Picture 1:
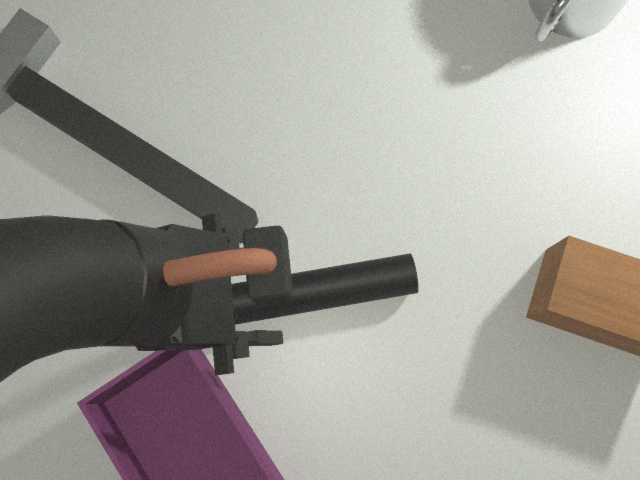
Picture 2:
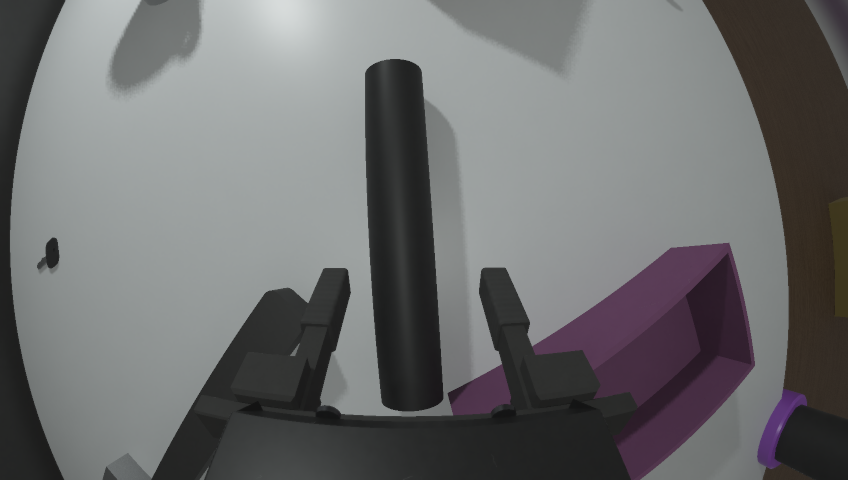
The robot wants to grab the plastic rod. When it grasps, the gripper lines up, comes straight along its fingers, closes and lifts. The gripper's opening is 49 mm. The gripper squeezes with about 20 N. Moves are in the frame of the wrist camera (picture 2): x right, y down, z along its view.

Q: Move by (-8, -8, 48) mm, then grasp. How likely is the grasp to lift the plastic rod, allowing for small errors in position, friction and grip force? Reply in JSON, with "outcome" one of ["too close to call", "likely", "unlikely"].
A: {"outcome": "likely"}

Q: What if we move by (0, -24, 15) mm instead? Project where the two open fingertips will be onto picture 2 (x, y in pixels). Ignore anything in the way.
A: (356, 219) and (473, 218)

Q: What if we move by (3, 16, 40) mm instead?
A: (373, 302) and (471, 301)
